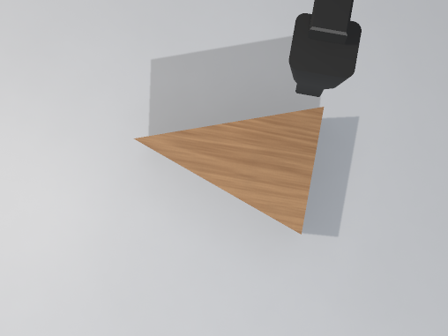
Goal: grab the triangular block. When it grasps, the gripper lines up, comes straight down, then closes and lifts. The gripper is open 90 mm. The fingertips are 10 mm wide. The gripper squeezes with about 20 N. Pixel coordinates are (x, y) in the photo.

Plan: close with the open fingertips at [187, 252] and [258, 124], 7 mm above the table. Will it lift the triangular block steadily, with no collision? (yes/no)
no
